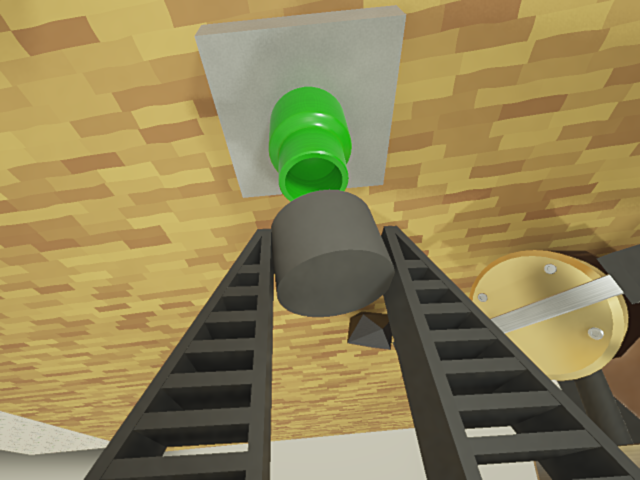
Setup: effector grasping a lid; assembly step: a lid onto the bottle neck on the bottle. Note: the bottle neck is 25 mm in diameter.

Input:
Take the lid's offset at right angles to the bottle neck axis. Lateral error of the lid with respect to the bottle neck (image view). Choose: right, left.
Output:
Right
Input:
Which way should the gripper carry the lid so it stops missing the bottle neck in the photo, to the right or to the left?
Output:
It should carry it to the left.
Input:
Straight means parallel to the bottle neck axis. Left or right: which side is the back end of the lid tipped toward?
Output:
Right
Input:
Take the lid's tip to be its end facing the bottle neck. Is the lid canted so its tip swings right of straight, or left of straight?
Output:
Left
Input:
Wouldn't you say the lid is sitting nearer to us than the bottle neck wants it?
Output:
Yes
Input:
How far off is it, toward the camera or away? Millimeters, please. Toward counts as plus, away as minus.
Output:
+4.3 mm
